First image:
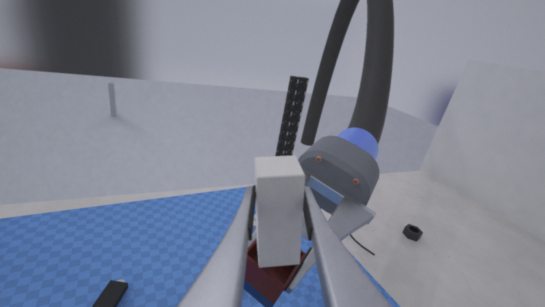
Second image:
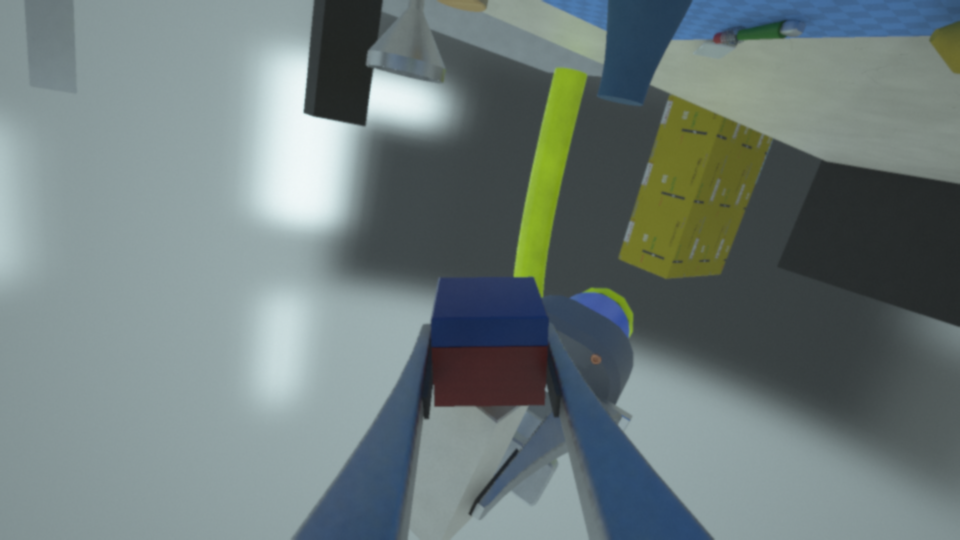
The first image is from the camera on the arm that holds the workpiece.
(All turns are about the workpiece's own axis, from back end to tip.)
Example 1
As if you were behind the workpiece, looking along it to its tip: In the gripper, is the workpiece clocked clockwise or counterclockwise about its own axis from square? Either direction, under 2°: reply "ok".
counterclockwise
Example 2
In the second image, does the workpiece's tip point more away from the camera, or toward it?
toward
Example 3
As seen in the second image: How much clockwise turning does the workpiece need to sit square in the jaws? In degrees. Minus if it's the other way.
-6
